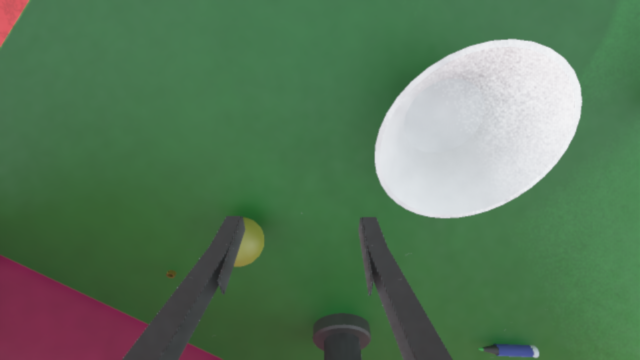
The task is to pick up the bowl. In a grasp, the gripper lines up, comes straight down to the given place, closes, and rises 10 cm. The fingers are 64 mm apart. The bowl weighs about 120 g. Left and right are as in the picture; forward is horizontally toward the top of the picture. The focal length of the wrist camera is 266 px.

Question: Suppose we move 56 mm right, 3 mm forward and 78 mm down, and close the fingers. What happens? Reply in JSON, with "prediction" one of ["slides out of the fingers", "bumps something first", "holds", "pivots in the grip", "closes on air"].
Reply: {"prediction": "pivots in the grip"}

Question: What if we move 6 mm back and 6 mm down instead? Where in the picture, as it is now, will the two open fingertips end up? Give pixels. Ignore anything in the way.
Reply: (248, 223) and (356, 223)

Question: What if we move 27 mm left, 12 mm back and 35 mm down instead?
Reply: (220, 200) and (313, 201)

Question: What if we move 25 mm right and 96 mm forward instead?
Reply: (271, 24) and (454, 26)

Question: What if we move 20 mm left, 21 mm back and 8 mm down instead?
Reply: (220, 237) and (322, 238)

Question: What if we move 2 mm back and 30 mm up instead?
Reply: (229, 271) and (366, 272)

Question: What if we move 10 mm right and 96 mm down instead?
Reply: (282, 143) and (357, 144)

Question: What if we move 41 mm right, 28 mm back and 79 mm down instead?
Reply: (319, 181) and (393, 182)

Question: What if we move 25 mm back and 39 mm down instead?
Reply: (262, 210) and (350, 210)
